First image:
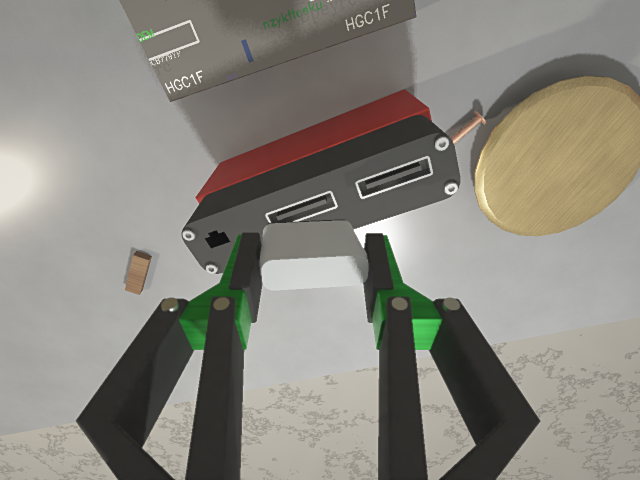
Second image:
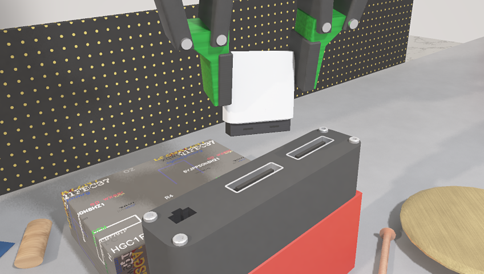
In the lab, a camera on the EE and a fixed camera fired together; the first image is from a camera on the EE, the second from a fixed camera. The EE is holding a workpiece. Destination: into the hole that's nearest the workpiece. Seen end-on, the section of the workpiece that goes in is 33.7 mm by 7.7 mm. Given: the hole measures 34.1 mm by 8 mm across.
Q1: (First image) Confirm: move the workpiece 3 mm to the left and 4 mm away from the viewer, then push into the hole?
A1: No. Tilt the workpiece's tail end 5° to the left and 9° away from the viewer, pivoting on its leading end. Turn it 21° anticlockwise, as seen from its tail end. Then make that move, and guide it straight in.
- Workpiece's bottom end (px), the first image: [307, 228]
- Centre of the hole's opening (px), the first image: [301, 210]
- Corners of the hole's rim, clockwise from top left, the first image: [267, 215], [330, 192], [335, 206], [273, 227]
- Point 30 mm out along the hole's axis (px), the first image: [298, 242]
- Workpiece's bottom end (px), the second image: [258, 132]
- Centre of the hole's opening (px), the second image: [255, 176]
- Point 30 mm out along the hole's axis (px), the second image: [254, 125]
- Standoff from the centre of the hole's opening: 24 mm
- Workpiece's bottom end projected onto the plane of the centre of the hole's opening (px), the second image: [258, 172]
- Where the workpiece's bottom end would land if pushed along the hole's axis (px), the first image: [308, 204]
